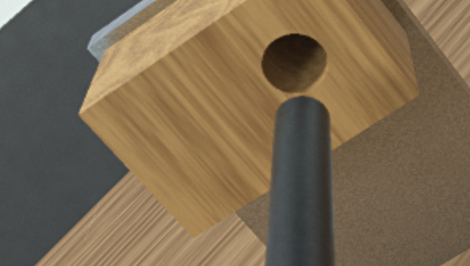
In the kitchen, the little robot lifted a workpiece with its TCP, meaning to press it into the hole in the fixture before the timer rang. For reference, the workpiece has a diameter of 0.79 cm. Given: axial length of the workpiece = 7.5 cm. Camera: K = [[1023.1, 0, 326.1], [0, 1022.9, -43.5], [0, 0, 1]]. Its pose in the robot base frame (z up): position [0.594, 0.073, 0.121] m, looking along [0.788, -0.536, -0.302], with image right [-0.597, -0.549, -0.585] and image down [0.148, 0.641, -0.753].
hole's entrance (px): [294, 63]
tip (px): [302, 120]
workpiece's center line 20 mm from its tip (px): [301, 203]
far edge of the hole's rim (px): [294, 93]
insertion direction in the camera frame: [-0.02, -0.36, 0.93]
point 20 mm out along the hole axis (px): [293, 129]
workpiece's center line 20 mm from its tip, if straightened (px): [302, 203]
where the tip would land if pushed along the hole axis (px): [302, 61]
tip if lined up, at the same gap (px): [293, 123]

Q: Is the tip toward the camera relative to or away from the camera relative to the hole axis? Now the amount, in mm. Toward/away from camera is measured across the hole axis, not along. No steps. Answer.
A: toward, 0.5 mm

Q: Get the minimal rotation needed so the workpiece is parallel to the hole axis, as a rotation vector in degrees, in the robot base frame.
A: [0, 0, 0]

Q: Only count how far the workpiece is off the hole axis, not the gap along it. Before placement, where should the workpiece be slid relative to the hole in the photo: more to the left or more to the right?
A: It should be slid more to the left.

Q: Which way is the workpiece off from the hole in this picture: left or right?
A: right

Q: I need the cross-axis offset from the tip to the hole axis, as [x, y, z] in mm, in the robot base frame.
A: [0.9, 0.9, 0.3]
